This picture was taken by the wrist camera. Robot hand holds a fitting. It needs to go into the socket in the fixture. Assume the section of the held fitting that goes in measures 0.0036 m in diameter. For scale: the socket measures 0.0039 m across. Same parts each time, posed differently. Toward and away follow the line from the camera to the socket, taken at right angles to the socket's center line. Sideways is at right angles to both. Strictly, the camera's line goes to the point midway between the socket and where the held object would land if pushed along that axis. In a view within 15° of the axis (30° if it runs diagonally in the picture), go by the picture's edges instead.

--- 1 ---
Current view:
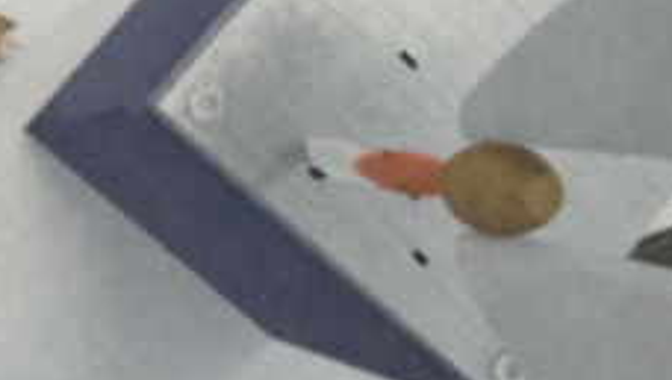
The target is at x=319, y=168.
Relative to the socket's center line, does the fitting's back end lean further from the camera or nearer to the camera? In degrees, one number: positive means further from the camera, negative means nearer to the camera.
0
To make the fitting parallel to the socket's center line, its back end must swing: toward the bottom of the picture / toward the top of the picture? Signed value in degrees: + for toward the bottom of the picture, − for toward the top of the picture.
+1
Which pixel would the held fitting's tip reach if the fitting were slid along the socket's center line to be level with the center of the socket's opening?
x=299, y=153

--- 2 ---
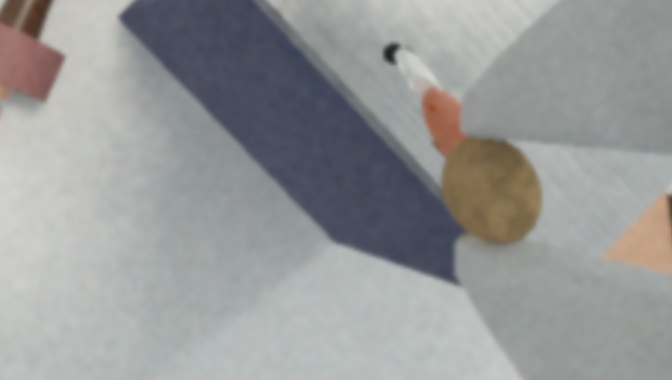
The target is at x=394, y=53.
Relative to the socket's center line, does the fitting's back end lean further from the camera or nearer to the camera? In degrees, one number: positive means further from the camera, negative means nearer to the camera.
-8
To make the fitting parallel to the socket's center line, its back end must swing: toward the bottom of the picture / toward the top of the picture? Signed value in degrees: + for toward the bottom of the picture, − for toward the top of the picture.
-10
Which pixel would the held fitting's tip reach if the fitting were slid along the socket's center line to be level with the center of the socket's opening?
x=385, y=53

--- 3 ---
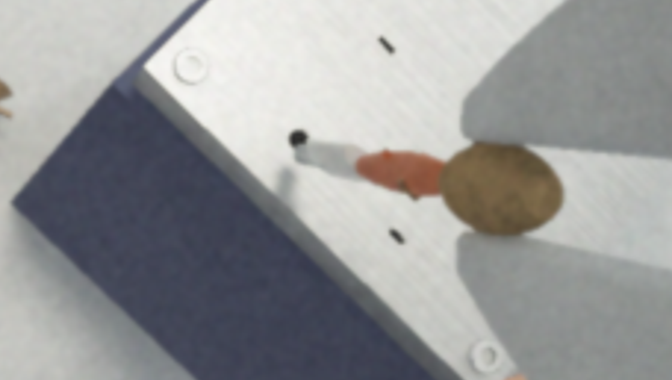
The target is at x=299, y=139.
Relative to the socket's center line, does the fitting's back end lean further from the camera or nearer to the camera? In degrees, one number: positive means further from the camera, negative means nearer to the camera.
-5
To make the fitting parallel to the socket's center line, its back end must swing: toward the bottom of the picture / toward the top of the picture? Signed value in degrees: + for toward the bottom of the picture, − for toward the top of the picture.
-9
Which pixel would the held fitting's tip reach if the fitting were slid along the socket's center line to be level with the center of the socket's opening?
x=288, y=161

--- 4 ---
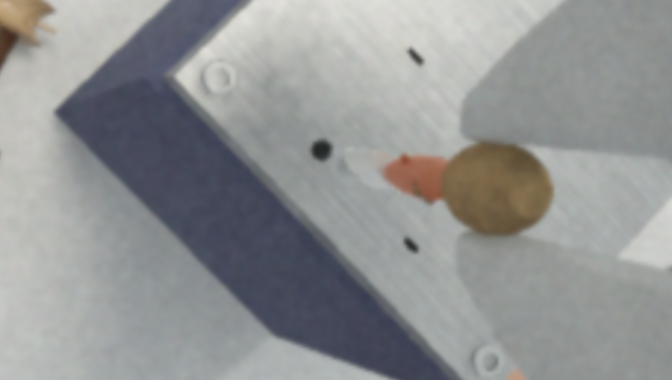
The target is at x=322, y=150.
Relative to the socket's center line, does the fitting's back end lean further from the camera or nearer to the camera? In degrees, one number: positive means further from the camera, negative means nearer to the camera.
-4
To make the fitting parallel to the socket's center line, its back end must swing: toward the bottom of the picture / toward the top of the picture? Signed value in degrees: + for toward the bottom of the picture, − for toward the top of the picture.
+1
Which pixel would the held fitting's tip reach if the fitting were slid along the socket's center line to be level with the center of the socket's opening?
x=324, y=160

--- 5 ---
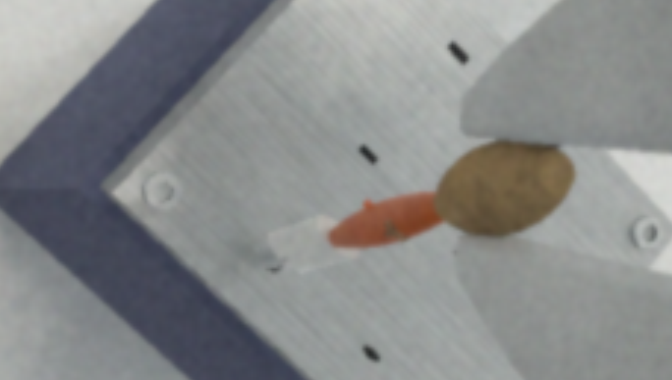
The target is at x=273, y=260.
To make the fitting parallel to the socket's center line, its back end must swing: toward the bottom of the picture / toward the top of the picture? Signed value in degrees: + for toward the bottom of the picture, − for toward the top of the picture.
+13
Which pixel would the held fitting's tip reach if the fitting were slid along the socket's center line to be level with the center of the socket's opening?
x=253, y=256

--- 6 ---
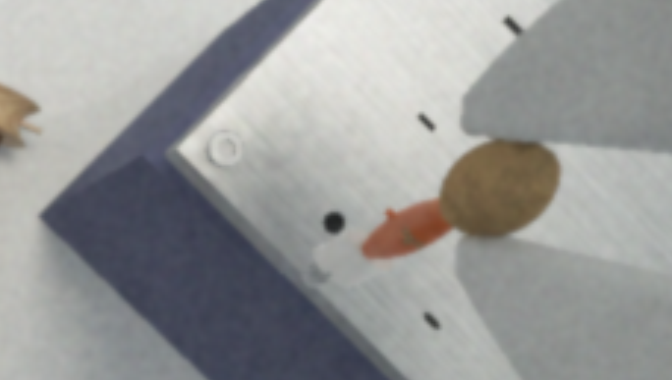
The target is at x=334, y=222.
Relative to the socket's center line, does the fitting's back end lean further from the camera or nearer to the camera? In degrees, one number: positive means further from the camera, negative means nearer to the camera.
-1
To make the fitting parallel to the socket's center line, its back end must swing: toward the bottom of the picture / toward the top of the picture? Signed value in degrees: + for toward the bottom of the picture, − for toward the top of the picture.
+9
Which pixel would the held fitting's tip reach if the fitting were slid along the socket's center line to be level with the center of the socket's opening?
x=307, y=276

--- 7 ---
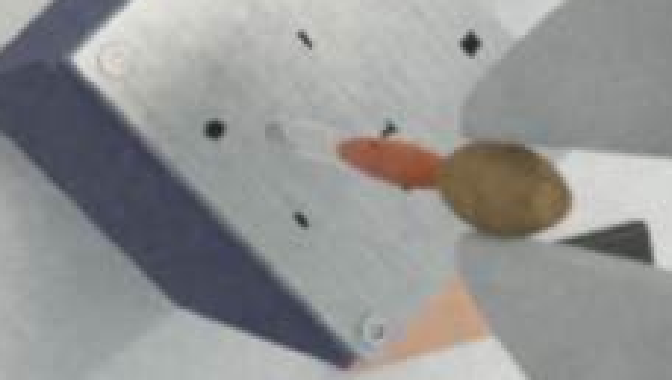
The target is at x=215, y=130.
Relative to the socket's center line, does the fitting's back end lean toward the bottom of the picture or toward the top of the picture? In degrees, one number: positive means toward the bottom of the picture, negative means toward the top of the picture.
+2
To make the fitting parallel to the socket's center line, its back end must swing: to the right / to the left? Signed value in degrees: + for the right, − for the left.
-2
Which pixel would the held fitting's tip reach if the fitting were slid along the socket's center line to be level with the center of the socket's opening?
x=229, y=123

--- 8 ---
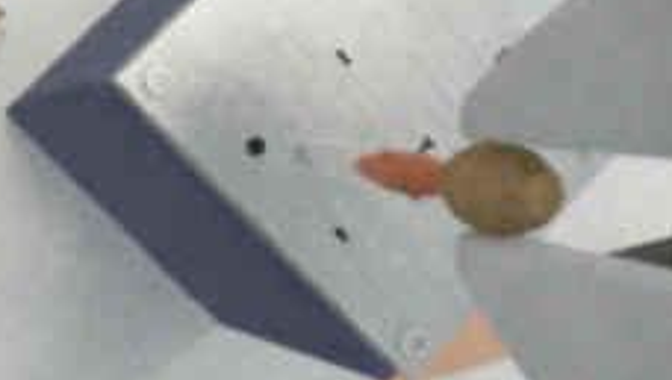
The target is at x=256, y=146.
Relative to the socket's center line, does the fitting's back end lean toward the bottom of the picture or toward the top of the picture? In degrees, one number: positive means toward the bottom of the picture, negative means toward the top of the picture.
0
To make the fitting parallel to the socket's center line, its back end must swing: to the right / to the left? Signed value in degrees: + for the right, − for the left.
0
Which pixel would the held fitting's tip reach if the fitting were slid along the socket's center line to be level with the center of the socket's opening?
x=256, y=146
